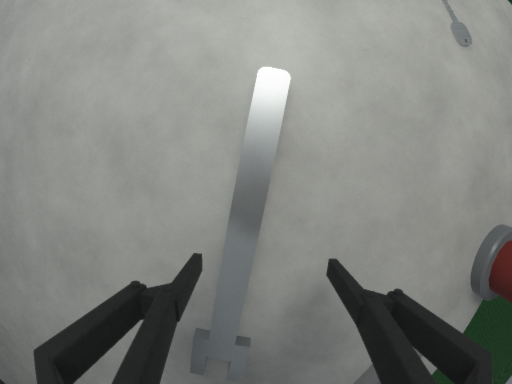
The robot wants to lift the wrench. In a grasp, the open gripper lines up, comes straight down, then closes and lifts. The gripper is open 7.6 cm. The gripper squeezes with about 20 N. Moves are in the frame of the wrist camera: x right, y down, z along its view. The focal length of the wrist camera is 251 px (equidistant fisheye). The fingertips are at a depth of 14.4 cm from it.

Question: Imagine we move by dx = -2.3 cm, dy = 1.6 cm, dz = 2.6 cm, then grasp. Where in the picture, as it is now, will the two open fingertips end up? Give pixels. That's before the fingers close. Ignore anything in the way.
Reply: [179, 271] and [284, 278]

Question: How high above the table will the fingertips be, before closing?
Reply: 1.9 cm

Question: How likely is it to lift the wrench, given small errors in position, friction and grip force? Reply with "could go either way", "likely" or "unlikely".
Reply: unlikely
